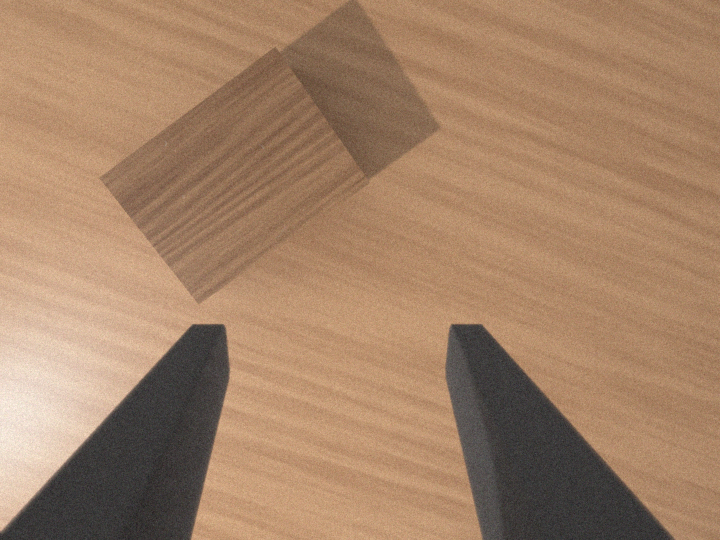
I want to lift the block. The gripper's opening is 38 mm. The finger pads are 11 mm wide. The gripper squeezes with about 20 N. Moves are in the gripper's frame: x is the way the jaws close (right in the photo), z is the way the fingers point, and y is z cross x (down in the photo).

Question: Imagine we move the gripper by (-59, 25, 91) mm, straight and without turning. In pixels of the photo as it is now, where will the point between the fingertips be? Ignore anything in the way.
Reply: (160, 260)

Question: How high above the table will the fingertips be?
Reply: 35 mm

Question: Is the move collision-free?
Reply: Yes.
